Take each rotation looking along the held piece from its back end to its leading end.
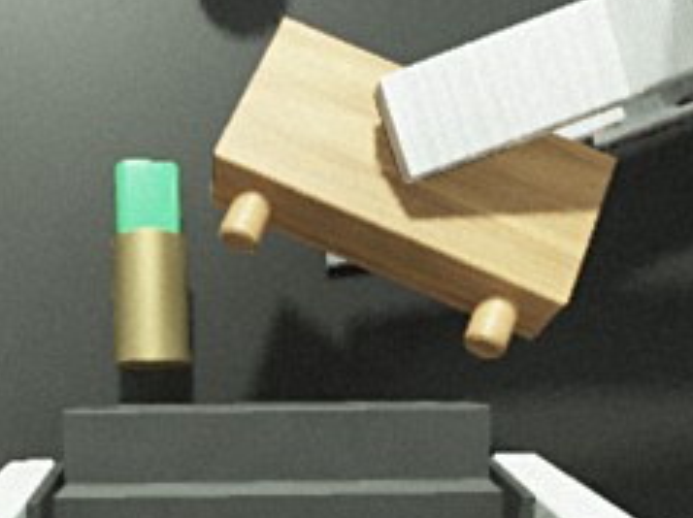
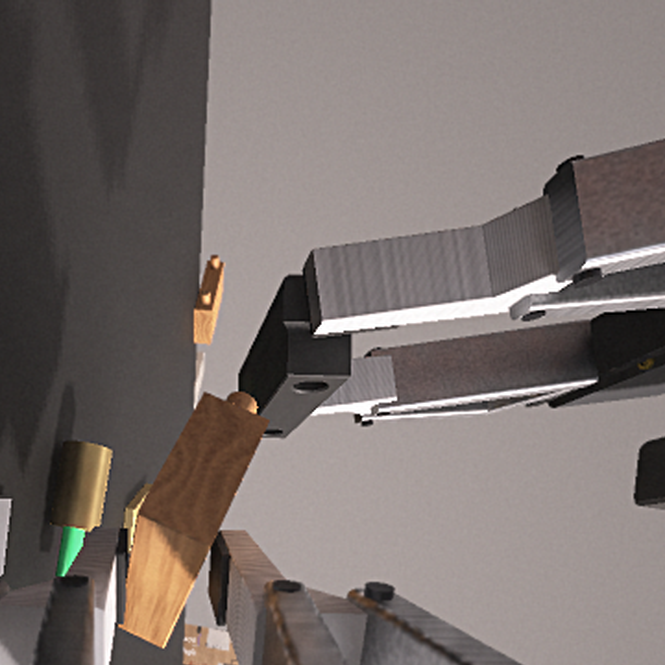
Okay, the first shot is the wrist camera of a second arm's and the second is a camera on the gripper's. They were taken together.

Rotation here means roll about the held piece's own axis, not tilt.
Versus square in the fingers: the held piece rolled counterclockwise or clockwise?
Clockwise

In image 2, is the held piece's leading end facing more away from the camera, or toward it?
Away
